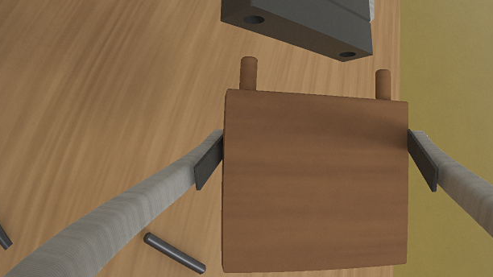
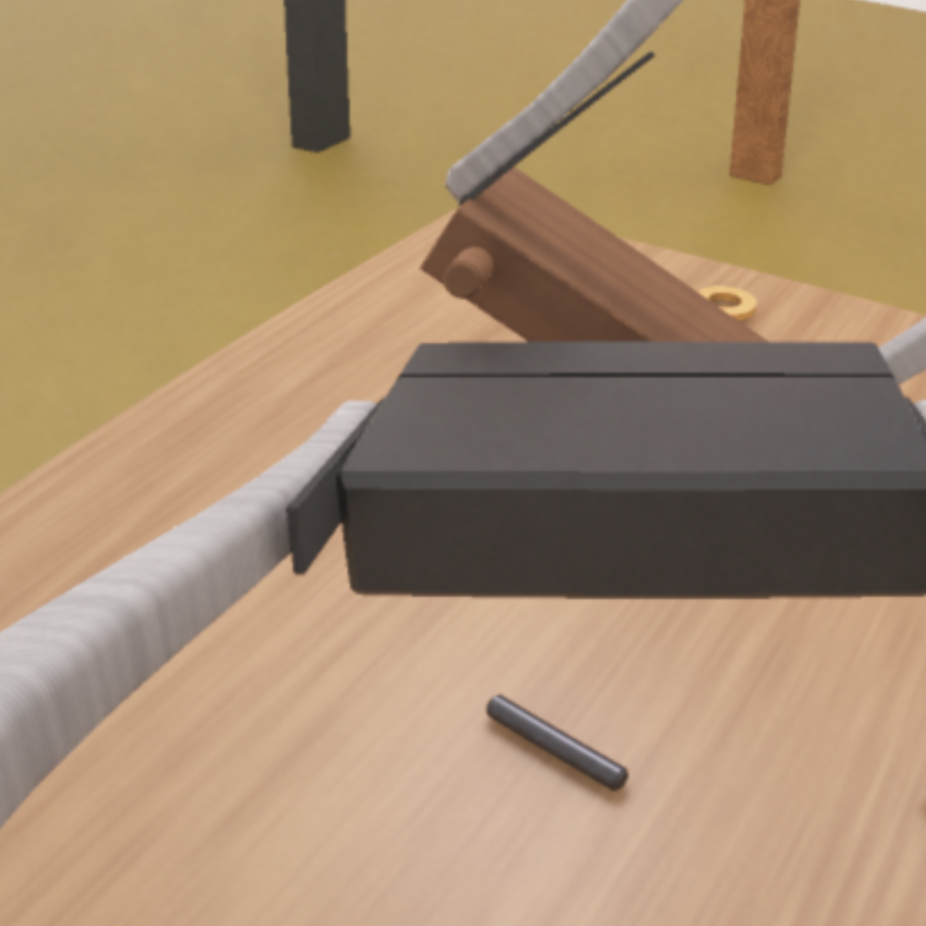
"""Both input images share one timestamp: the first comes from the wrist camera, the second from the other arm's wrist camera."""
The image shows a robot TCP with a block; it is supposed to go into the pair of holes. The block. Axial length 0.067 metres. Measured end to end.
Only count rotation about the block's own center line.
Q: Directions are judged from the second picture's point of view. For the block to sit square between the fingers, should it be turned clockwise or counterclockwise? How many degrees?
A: Clockwise, 17.3 degrees
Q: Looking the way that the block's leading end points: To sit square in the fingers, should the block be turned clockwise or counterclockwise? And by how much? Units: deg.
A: Counterclockwise, 17.3 degrees
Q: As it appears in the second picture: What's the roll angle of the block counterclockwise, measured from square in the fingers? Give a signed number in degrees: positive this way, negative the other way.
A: 17.3
